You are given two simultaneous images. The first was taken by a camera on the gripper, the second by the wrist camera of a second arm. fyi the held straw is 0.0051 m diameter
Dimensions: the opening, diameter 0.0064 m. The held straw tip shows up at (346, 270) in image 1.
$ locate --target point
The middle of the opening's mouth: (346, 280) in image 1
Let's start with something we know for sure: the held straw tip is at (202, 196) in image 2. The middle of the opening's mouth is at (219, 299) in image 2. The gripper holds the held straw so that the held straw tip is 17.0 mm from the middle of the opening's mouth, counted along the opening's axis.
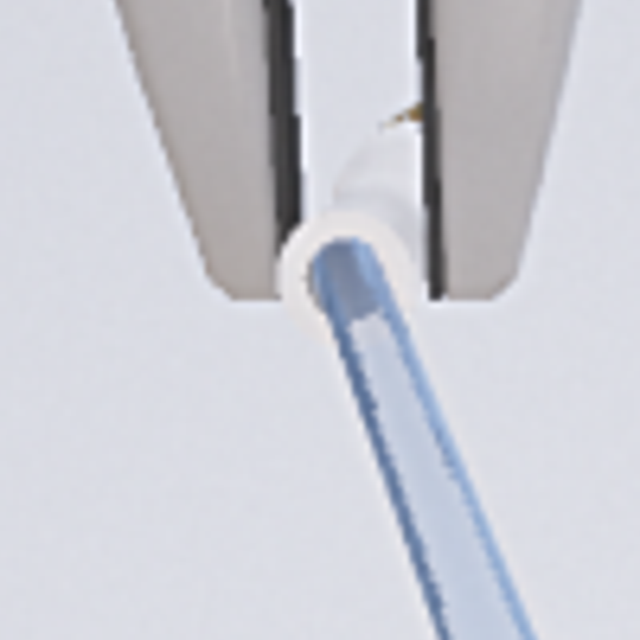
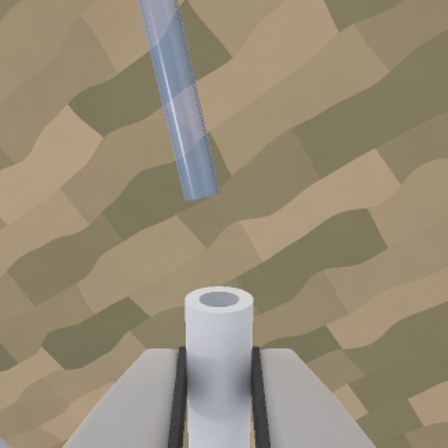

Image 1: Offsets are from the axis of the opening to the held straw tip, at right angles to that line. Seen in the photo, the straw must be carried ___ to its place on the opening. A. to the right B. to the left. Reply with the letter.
B
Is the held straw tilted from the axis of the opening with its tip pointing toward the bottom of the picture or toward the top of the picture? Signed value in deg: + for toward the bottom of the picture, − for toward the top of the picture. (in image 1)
-9
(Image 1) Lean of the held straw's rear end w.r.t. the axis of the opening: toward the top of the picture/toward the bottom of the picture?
down
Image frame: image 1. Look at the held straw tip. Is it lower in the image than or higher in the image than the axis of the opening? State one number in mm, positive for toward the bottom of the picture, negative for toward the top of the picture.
-2.8
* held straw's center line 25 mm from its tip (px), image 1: (388, 378)
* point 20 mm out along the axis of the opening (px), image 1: (311, 315)
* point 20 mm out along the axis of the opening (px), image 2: (219, 171)
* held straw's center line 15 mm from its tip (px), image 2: (177, 86)
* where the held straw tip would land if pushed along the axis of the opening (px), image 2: (203, 306)
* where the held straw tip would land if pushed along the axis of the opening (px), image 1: (373, 244)
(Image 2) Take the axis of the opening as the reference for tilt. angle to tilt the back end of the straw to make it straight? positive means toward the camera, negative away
+10°
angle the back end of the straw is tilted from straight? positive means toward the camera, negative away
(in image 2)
-10°
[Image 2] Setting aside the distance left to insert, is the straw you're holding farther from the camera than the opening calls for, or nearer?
Nearer
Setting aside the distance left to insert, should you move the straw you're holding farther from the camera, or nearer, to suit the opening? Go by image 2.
Farther
